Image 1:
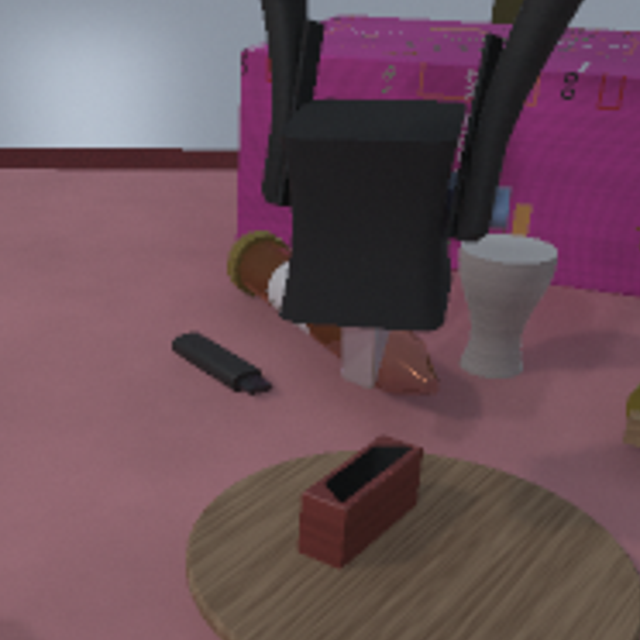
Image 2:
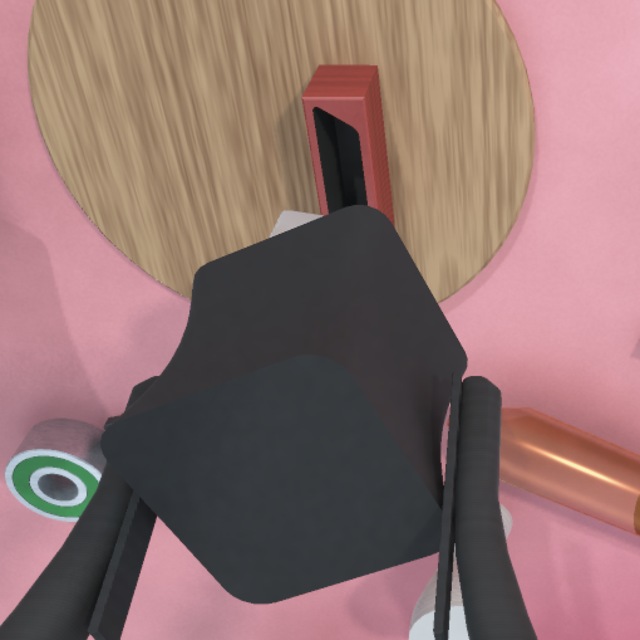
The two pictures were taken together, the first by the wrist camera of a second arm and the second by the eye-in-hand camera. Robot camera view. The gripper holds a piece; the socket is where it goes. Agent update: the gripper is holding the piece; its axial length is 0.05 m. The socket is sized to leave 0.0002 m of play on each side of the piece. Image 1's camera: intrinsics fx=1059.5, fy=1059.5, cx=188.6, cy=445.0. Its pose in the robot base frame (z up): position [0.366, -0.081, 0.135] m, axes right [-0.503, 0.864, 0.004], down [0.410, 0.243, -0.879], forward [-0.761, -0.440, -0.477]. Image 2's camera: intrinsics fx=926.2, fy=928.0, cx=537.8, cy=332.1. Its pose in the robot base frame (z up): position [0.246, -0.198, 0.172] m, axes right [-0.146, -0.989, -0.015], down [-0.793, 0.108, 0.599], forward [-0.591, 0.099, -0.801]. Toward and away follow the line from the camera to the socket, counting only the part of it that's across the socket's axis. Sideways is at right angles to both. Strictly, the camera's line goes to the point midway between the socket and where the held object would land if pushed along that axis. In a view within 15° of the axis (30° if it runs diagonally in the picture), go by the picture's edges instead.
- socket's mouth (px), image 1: [364, 468]
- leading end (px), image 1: [365, 358]
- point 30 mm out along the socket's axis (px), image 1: [377, 342]
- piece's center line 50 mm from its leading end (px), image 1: [376, 121]
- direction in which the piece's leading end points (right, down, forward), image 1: [0.04, 0.87, 0.49]
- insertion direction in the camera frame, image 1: [0.00, 0.88, 0.48]
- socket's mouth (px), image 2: [344, 186]
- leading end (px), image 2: [349, 277]
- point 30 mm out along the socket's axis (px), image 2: [310, 276]
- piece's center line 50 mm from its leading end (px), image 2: [284, 489]
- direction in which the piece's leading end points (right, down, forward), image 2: [-0.01, -0.56, 0.83]
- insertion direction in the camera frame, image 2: [0.01, -0.60, 0.80]
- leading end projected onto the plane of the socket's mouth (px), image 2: [372, 206]
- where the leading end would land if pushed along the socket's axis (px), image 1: [356, 455]
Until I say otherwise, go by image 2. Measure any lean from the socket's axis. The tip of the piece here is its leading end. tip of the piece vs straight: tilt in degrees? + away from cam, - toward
+2.8°
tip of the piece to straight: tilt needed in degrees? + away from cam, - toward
-2.8°
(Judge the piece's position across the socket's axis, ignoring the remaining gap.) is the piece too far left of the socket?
no
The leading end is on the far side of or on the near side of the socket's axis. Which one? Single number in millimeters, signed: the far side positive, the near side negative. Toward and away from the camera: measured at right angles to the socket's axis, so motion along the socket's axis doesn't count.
2.0
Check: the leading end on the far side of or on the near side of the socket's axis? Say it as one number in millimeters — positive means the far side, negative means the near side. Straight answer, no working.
2.0
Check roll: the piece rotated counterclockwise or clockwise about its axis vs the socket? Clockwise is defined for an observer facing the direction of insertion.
counterclockwise
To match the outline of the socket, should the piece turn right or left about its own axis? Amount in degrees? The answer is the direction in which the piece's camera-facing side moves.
right, 22.7 degrees
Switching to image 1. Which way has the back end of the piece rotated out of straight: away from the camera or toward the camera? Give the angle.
Toward the camera, 1.5°
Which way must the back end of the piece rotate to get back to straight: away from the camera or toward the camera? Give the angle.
Away from the camera, 1.5°
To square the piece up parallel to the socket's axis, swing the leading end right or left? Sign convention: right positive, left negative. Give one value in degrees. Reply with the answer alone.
-2.3
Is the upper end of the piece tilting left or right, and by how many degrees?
Left, 2.3 degrees
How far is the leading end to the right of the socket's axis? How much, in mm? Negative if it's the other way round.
-2.1
